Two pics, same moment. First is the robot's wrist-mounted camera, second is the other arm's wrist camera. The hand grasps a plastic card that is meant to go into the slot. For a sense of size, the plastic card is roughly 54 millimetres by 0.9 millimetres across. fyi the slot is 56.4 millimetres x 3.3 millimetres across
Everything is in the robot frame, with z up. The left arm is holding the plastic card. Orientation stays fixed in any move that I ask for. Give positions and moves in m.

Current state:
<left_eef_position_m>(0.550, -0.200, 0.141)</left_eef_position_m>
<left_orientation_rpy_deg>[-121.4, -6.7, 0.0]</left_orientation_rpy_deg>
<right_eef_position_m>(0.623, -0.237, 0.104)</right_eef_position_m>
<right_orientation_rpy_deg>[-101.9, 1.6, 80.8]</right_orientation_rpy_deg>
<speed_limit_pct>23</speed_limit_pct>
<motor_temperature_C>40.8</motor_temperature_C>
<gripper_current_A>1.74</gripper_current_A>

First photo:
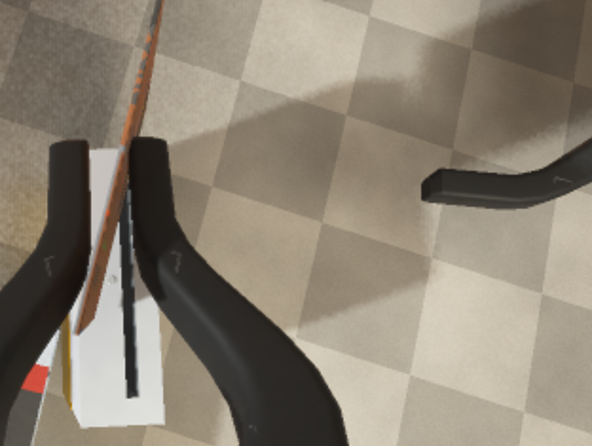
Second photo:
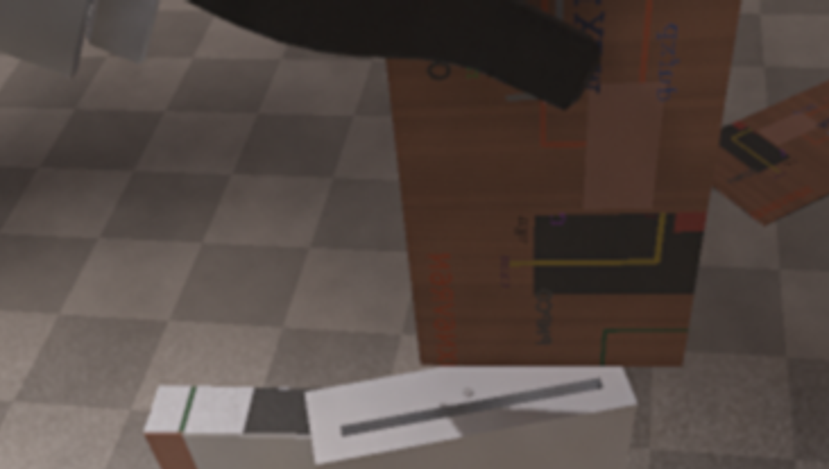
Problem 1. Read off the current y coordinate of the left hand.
-0.200
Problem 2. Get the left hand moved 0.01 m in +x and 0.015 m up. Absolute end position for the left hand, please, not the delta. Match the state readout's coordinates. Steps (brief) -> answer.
Now at (0.550, -0.200, 0.141)
Move by (0.010, 0.000, 0.015)
x: 0.550 + 0.010 = 0.560
y: -0.200 + 0.000 = -0.200
z: 0.141 + 0.015 = 0.156
=> (0.560, -0.200, 0.156)
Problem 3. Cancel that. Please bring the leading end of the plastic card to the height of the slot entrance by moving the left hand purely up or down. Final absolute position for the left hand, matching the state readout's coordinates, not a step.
(0.550, -0.200, 0.135)
